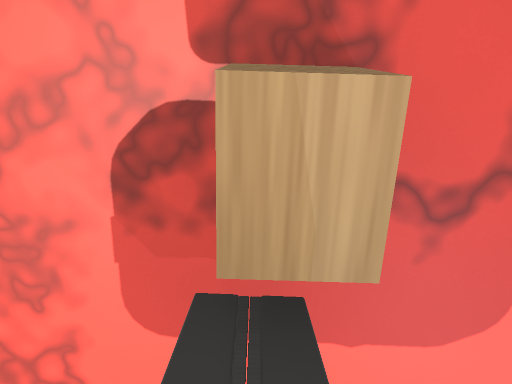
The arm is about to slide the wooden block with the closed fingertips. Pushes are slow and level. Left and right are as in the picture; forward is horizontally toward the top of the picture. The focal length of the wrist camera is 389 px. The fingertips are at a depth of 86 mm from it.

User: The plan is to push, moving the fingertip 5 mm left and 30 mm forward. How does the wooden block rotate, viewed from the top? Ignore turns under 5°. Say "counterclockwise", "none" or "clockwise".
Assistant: clockwise

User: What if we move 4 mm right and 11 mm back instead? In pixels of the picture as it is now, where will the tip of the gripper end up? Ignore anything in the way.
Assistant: [265, 372]
